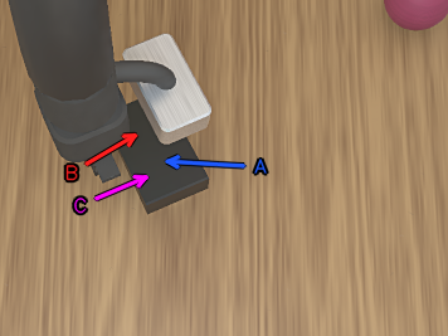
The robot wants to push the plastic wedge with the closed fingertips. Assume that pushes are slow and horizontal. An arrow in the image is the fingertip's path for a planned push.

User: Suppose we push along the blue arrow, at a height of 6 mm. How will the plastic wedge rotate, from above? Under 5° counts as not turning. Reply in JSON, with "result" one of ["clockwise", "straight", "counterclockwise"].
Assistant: {"result": "straight"}
